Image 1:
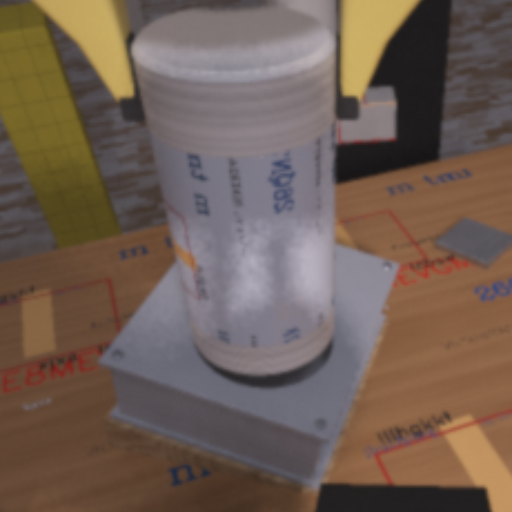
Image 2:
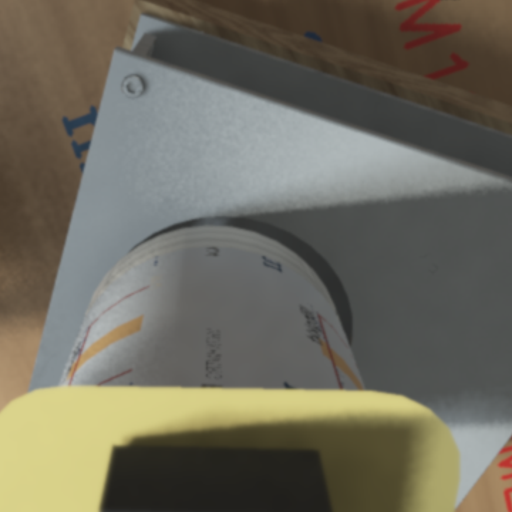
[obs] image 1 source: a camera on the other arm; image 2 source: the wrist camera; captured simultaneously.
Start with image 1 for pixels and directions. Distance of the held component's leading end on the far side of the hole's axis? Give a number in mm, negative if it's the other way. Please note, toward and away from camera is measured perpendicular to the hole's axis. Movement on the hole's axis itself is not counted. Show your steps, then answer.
Image 1: leading end at (264, 328), hole at (264, 334)
Image 2: leading end at (209, 346), hole at (222, 333)
Let g be the gap along the axis, d the offset away from image 1's camera, and s the offset to the right in image 1
s ≈ -0.2 mm
In image 1 it looks 2.4 mm out along the axis: 0.7 g + 0.71 d = 2.4
In image 2 it looks -2.6 mm across the axis (right is positive): 1.0 d + 0.08 s = -2.6
Solving: g = 6.0 mm, d = -2.6 mm
So: -2.6
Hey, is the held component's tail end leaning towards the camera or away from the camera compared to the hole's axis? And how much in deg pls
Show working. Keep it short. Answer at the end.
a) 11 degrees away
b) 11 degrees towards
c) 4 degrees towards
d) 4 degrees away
If it were straight, the held component would be seen about 45° from end-on
It's seen about 49° from end-on
Its tail end leans 49 - 45 = 4° away from the camera, so its leading end points towards the camera
So: d
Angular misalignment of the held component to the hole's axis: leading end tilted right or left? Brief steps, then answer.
Leading end at (264, 328)
50 mm back along its center line: (253, 222)
If it were straight, that would be at (271, 229)
The difference has a component of 18.7 px left
At about 2.83 px/mm, that's 18.7 / 2.83 = 6.6 mm
Its tail end leans asin(6.6 / 50) = 8° that way, so its leading end points right
So: Right
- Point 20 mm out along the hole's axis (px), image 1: (266, 299)
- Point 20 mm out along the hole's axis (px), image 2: (216, 382)
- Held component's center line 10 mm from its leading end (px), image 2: (209, 365)
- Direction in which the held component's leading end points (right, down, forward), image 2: [0.10, -0.44, 0.89]
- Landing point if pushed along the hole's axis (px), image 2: (211, 332)
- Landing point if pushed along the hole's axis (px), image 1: (263, 338)
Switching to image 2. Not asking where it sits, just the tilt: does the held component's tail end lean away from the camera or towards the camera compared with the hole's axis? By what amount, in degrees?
8 degrees towards
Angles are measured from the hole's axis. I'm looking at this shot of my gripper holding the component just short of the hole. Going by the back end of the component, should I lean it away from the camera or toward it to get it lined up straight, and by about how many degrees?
Away from the camera, 8°
